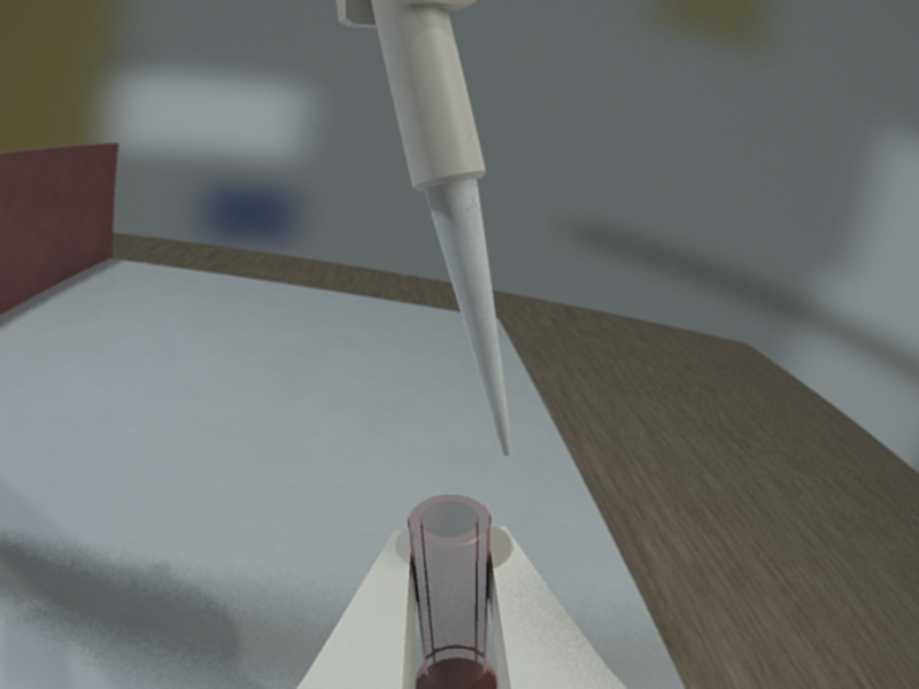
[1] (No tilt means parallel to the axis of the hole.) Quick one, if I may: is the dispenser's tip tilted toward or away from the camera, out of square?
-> Toward
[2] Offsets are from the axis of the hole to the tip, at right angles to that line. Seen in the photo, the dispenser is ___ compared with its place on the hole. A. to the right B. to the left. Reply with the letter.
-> A
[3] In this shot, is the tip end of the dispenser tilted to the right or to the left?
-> It's tilted to the right.
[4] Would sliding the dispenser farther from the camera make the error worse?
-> Yes
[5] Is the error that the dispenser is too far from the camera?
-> Yes
